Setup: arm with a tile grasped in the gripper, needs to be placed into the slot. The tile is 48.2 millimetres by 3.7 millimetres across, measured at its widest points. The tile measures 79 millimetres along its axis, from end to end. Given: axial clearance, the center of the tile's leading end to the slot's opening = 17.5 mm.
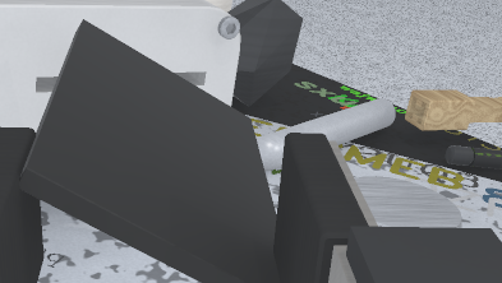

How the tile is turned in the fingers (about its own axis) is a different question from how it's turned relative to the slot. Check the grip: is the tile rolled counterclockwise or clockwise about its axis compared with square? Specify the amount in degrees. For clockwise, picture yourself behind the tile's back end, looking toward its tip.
31 degrees clockwise
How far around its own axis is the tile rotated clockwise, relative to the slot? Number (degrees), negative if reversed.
25
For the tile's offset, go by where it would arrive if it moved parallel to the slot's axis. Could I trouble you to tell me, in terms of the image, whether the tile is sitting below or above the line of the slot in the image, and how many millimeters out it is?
Above, 6.9 mm
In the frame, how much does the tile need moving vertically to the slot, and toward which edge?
6.9 mm, toward the bottom edge
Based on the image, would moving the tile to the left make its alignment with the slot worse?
No
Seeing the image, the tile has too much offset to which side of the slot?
The right
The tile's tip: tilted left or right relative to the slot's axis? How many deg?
24 degrees right
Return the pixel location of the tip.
(165, 76)
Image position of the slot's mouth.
(125, 81)
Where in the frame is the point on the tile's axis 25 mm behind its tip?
(165, 115)
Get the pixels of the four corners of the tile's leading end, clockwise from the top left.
(83, 18), (250, 118), (242, 129), (75, 31)
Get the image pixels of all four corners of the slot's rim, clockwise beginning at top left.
(36, 77), (206, 71), (204, 85), (35, 92)
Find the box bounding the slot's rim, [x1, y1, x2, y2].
[35, 71, 206, 92]
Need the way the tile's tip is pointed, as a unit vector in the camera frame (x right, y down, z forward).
[-0.01, -0.46, 0.89]
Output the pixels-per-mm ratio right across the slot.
3.5
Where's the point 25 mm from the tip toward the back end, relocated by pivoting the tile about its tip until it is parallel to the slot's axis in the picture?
(213, 113)
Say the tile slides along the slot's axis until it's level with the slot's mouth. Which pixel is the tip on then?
(138, 54)
